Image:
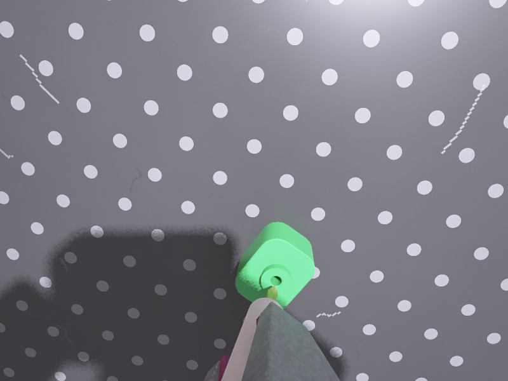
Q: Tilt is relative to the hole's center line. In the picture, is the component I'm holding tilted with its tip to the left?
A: No
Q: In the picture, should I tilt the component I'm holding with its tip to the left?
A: Yes
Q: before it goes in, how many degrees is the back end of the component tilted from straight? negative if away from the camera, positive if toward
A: +5.3°
